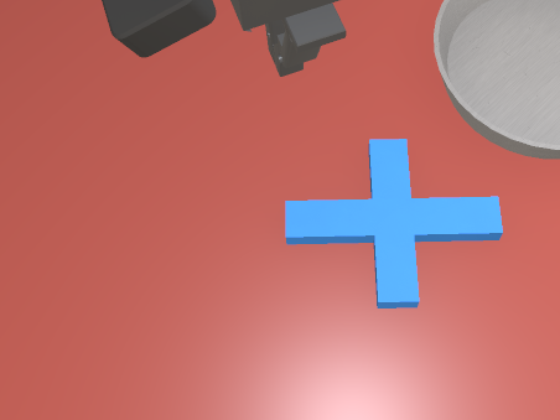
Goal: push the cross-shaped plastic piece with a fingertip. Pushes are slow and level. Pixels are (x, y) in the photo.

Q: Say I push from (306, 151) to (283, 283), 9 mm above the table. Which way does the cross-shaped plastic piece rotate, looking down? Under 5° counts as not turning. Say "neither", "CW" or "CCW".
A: CCW
